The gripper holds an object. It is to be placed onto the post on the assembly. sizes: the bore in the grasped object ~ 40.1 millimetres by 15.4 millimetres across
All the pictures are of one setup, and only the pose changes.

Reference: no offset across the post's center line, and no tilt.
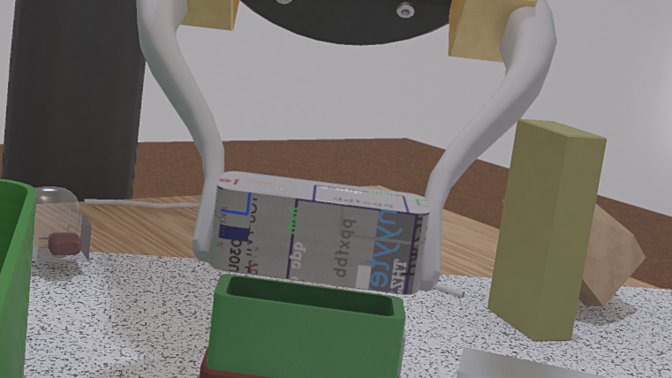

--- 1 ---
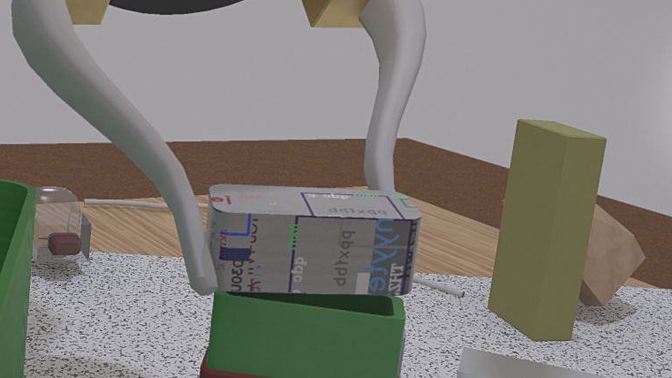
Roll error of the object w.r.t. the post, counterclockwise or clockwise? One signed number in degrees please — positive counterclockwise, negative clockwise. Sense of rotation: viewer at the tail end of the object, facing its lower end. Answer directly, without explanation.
12

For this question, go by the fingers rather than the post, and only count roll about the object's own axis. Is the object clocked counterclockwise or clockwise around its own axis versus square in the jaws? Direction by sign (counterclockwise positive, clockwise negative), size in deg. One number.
-19

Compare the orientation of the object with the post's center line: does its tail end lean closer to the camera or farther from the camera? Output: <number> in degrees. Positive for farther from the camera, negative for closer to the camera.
-5
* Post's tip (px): (310, 295)

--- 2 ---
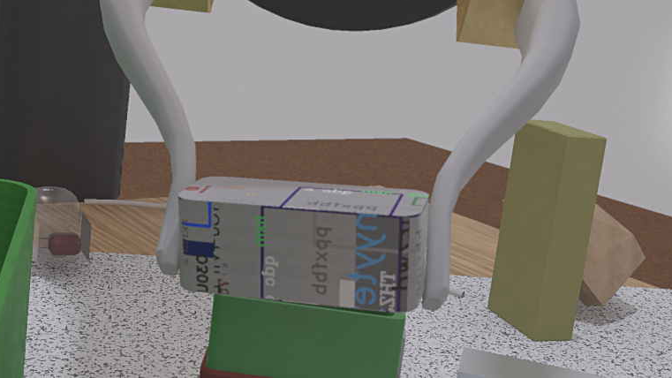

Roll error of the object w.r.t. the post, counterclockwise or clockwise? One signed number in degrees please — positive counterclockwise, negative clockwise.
-11

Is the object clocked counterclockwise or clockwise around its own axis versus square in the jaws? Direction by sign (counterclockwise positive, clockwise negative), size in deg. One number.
-11

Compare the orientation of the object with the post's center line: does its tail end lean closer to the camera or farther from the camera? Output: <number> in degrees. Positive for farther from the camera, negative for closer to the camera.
-2
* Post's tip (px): (310, 295)

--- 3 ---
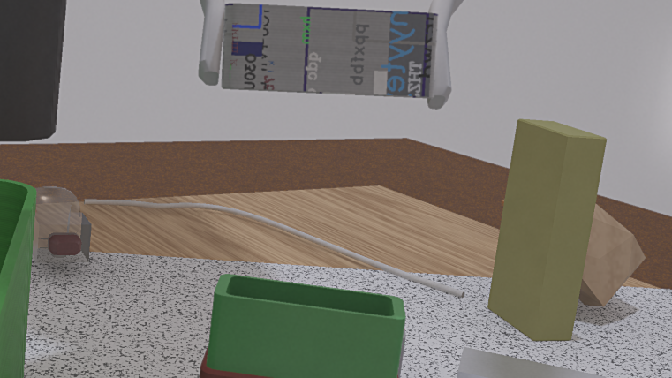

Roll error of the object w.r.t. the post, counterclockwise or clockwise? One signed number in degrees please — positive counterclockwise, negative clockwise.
7

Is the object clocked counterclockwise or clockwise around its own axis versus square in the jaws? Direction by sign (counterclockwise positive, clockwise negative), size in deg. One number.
0

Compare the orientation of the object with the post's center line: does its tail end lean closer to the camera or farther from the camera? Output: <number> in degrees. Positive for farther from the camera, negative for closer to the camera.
6
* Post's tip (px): (310, 295)

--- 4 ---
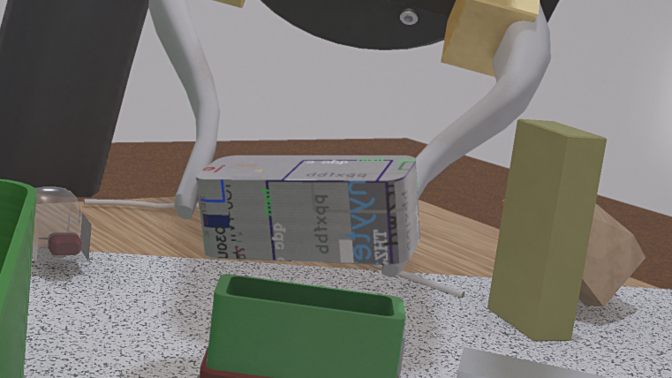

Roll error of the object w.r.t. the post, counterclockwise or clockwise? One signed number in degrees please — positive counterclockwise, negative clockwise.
-15

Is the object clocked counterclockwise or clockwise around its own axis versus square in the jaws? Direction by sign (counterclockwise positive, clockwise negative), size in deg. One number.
-13

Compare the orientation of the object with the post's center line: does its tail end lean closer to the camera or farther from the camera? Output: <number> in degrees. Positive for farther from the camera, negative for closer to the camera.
-4
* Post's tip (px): (310, 295)

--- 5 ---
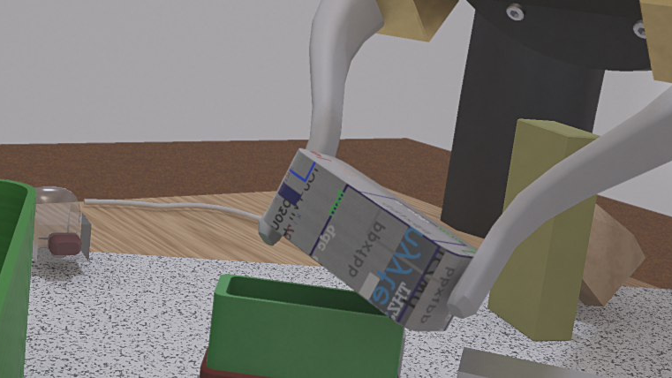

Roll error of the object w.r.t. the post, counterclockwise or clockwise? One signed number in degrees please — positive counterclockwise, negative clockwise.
-38

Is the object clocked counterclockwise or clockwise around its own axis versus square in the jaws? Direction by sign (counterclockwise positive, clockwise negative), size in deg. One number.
2
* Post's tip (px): (310, 295)

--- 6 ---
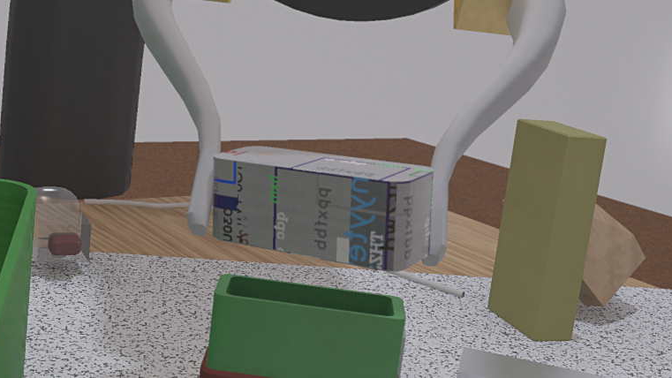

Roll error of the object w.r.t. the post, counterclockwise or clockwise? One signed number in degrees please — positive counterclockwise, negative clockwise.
-27

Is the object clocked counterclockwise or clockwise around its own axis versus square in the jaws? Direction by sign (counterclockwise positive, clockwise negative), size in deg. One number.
-27

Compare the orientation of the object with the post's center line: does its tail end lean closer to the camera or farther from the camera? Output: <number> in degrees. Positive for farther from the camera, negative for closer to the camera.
0
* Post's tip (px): (310, 295)

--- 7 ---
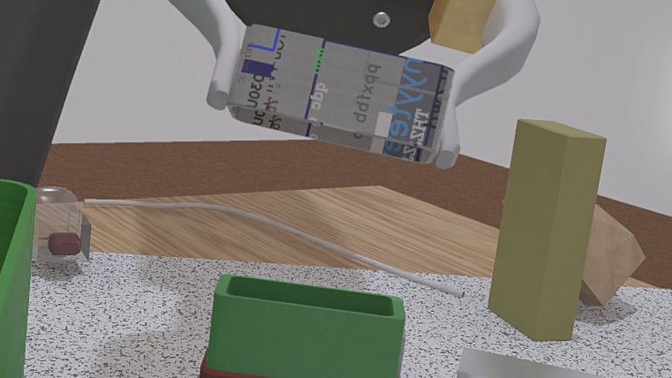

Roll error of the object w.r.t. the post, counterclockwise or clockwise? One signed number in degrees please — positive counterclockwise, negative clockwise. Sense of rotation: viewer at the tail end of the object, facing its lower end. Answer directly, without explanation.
-3

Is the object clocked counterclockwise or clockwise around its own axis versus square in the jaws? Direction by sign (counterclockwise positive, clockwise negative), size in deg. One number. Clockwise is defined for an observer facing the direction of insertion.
-10

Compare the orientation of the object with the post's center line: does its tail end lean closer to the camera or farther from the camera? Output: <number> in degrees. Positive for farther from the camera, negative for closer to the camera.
20
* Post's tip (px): (310, 295)
